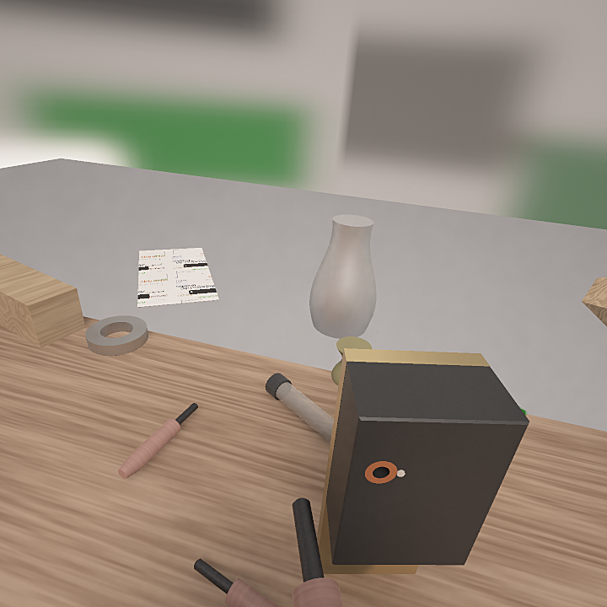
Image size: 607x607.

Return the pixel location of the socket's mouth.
x=381, y=472

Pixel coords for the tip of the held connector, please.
x=300, y=501

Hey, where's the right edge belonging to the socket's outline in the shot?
x=389, y=471

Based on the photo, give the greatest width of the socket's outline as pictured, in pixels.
17 px

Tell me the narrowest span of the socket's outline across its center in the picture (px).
11 px

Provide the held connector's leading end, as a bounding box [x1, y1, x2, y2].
[294, 497, 306, 505]

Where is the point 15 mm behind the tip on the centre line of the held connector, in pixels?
x=312, y=573

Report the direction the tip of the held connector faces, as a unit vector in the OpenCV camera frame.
[-0.16, -0.48, 0.86]

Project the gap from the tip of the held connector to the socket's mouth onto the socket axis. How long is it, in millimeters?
9.8 mm

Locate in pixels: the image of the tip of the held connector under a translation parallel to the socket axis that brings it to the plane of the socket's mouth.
x=299, y=465

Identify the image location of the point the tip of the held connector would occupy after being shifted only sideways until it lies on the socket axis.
x=389, y=508

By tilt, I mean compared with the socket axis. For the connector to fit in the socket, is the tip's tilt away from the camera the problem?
No

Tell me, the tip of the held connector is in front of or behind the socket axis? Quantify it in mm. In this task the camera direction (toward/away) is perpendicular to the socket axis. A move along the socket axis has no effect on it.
in front, 6.2 mm

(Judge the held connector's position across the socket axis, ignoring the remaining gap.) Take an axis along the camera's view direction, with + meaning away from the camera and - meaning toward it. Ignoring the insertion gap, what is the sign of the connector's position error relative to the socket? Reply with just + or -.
-

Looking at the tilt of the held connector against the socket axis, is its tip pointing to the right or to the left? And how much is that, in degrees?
left, 7°
